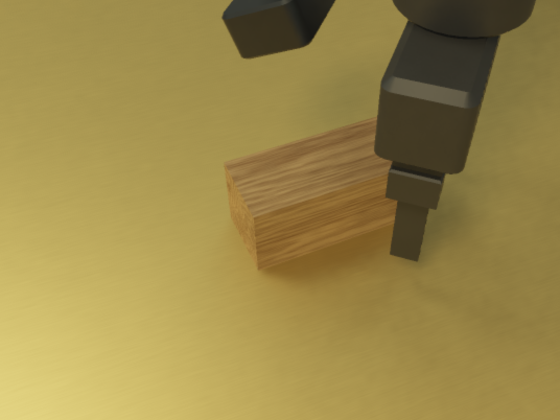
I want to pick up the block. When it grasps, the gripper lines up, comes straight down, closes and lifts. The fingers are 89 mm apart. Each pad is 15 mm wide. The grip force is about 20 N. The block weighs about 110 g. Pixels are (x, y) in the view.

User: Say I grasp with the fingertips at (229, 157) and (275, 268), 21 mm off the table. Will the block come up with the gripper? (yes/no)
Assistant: yes
